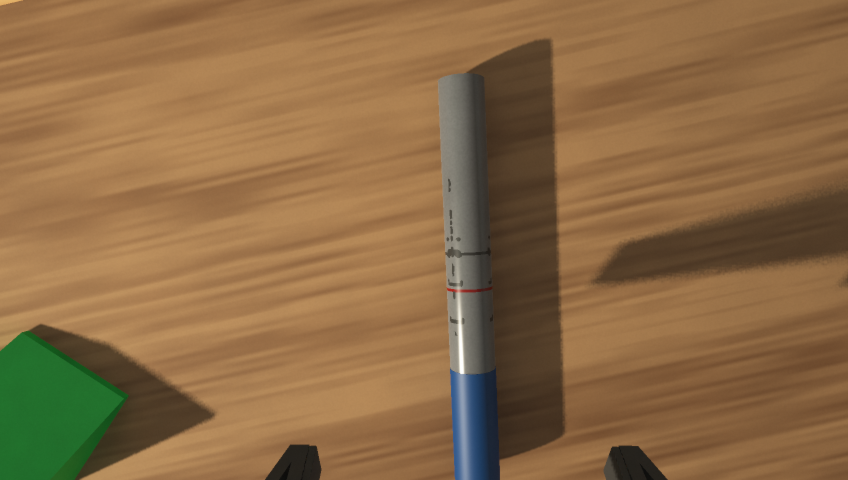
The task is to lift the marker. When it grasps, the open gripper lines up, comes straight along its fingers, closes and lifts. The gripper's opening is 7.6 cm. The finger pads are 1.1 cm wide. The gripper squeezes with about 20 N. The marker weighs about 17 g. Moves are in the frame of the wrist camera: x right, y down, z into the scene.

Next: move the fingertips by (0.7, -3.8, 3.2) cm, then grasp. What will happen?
It slips out as the fingers close.

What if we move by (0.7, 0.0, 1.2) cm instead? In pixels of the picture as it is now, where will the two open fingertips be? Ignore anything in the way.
(353, 437) and (614, 438)
